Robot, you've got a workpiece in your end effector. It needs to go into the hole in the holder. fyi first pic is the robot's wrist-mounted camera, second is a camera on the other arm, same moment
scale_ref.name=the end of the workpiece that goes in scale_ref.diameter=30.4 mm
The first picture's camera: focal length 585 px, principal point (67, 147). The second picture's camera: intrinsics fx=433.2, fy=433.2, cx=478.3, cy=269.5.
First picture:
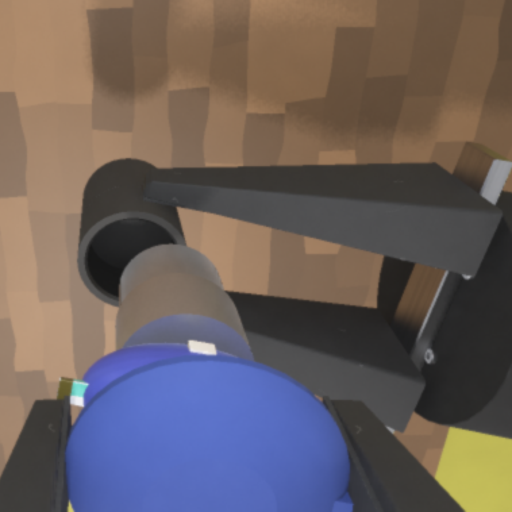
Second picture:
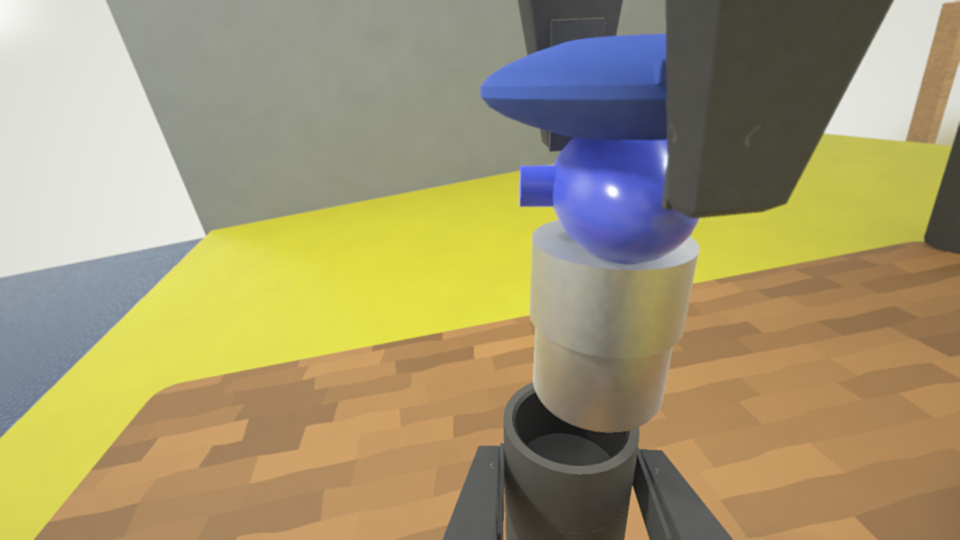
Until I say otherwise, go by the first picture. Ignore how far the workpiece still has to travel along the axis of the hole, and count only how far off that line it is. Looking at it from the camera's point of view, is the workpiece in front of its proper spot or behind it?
front

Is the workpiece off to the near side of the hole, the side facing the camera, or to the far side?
near

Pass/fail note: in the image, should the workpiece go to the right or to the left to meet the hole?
To the left
